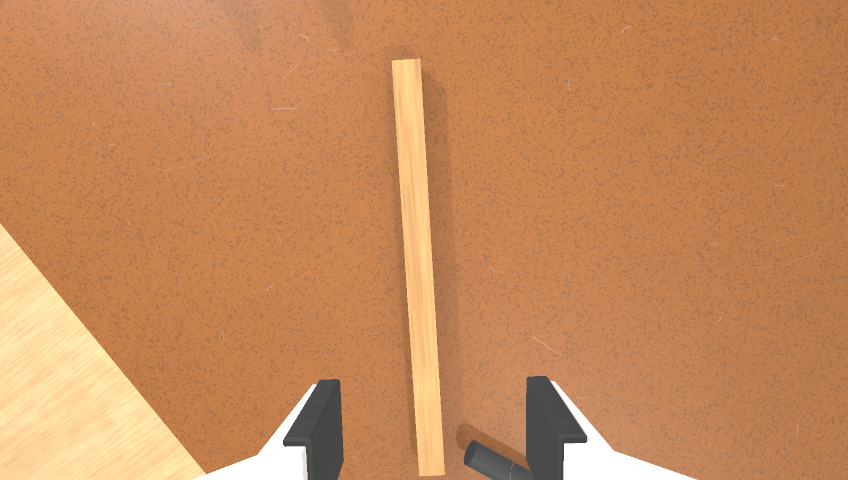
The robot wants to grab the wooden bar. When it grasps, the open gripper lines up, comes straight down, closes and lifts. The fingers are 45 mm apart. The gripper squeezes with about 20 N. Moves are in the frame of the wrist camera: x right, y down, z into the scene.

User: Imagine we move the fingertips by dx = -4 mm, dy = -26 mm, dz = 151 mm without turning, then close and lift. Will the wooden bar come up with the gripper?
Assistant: Yes.

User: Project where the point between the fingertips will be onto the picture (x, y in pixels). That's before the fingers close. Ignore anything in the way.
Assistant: [420, 268]

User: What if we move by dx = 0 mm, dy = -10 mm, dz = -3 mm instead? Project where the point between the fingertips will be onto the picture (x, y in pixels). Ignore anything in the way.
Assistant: [434, 383]

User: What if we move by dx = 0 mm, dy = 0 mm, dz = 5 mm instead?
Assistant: [433, 411]

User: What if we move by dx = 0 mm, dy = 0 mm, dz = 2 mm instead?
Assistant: [433, 415]

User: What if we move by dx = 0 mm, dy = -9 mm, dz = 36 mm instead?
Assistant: [431, 343]
